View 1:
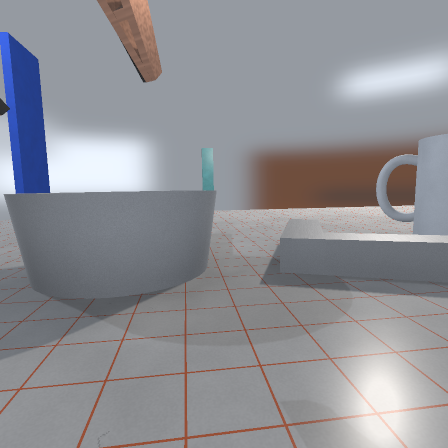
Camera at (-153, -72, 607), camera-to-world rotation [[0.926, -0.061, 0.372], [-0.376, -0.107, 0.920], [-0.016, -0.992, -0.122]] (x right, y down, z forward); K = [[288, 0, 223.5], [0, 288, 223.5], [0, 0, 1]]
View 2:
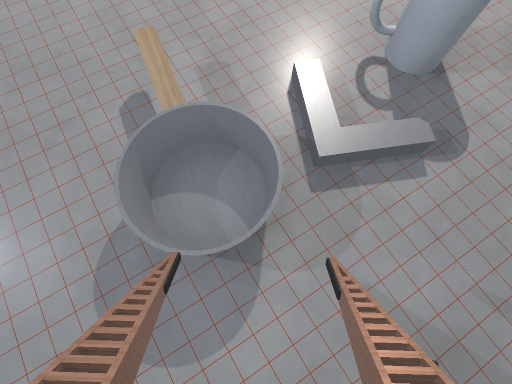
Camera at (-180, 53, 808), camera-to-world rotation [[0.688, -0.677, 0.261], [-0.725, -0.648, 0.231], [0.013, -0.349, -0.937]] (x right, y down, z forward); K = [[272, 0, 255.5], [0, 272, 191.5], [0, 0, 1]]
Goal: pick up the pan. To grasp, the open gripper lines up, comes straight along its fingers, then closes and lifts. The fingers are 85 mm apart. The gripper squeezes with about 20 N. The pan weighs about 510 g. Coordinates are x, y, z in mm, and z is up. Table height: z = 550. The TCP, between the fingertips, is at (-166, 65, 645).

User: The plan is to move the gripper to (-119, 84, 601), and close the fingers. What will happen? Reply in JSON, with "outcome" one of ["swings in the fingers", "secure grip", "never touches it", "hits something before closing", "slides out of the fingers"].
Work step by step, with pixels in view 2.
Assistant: Open fingertips: (224, 202) and (330, 206)
Their height above the table: 51 mm
Way in: clear.
The fingers overlap it by 10 mm from their tips.
Width at the pads: 7 mm
Once gripped, the pads press on it about 5° from head-on.
Weight: about 510 g
Center of mass: (203, 179)
That's more twist than the pads can resist.
Answer: {"outcome": "swings in the fingers"}
